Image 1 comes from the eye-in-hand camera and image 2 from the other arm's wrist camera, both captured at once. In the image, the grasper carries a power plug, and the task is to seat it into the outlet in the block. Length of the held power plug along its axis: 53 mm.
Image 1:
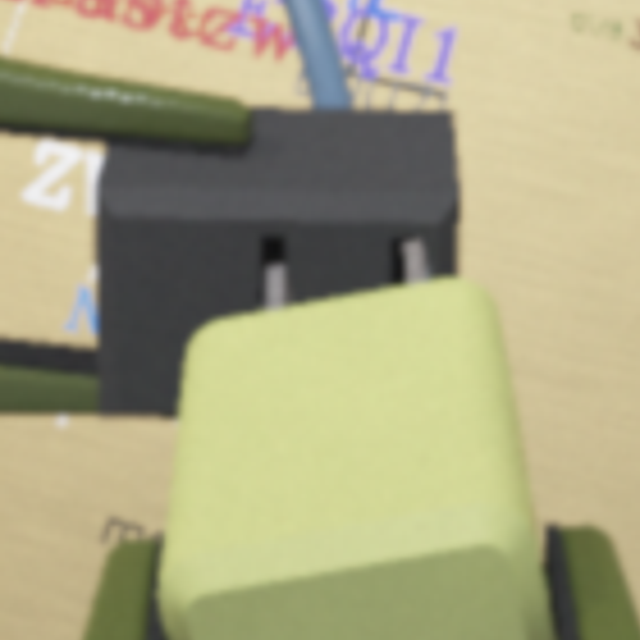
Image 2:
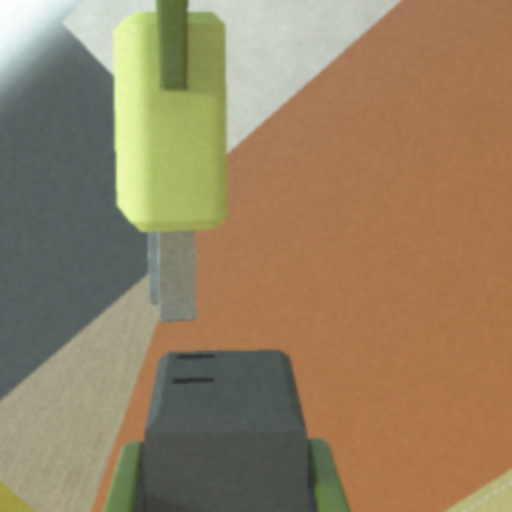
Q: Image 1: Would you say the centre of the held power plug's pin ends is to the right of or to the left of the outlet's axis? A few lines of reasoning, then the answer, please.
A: Tip at (351, 282), outlet at (337, 269)
Gap along the axis ≈ 10.2 mm
Pushed straight in, it lands at (352, 232)
Its miss has a component of 13.8 px to the right
Scale that way ≈ 10.34 px/mm
Offset = 13.8 / 10.34 = 1.3 mm
Answer: right
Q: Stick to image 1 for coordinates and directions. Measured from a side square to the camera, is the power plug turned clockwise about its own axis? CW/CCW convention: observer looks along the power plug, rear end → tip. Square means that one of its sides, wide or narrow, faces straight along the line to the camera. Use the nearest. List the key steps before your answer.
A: Across its tip, its midline runs from (275, 296) to (427, 268)
Square to the camera, that would run from (274, 284) to (428, 280)
So it's rolled about 10° anticlockwise
Answer: no
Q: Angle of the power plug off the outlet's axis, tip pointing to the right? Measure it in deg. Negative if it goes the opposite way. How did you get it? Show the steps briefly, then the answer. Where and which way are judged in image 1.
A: Tip at (351, 282)
50 mm back along its center line: (359, 619)
If it were straight, that would be at (343, 618)
The difference has a component of 15.9 px to the right
At about 14.3 px/mm, that's 15.9 / 14.3 = 1.1 mm
Its rear end leans asin(1.1 / 50) = 1° that way, so its tip points to the left
Answer: -1
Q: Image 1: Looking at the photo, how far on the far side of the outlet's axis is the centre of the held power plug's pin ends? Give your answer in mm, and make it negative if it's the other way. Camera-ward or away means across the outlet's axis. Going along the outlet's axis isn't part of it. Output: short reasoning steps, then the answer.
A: Image 1: tip at (351, 282), outlet at (337, 269)
Image 2: tip at (171, 311), outlet at (194, 368)
Let g be the gap along the axis, d the offset away from image 1's camera, and s the offset to the right in image 1
s ≈ 1.3 mm
In image 1 it looks 1.1 mm out along the axis: 0.46 g + 0.89 d - 0.01 s = 1.1
In image 2 it looks 10.1 mm out along the axis: 0.94 g - 0.01 d + 0.33 s = 10.1
Solving: g = 10.2 mm, d = -4.0 mm
Answer: -4.0
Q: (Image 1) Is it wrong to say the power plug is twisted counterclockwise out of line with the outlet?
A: No
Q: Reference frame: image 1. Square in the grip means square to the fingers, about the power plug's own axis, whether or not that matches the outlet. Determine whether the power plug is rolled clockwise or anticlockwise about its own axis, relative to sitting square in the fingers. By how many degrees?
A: 10 degrees anticlockwise
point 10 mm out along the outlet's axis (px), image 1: (335, 319)
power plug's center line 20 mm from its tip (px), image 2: (169, 202)
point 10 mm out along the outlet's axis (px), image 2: (193, 314)
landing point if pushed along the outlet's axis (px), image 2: (173, 365)
